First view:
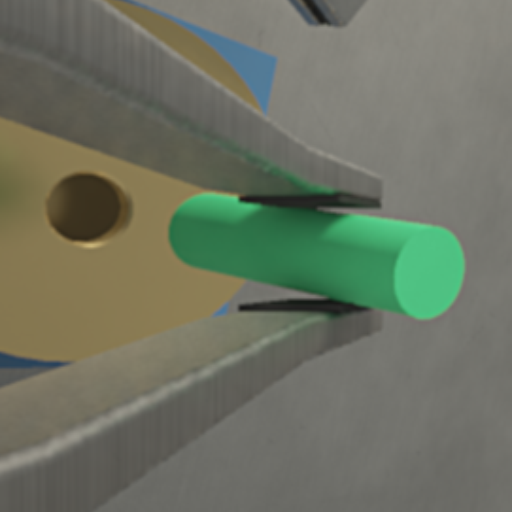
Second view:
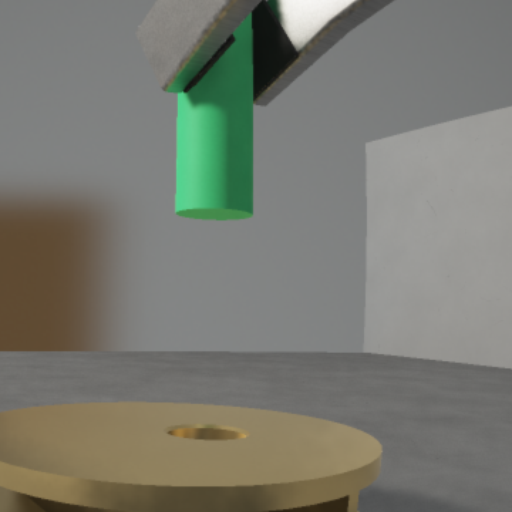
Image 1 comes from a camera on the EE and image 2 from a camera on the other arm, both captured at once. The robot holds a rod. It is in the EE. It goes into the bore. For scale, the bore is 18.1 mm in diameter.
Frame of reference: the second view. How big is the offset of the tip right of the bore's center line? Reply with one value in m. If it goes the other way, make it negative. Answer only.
0.0001
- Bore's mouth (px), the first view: [90, 209]
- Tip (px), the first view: [208, 231]
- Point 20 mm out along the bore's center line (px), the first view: [135, 217]
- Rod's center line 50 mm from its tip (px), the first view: [364, 260]
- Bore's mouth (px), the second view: [206, 431]
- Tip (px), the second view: [214, 214]
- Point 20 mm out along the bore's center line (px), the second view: [210, 343]
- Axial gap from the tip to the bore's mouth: 0.0489 m
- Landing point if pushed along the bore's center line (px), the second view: [207, 431]
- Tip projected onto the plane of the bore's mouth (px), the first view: [90, 209]
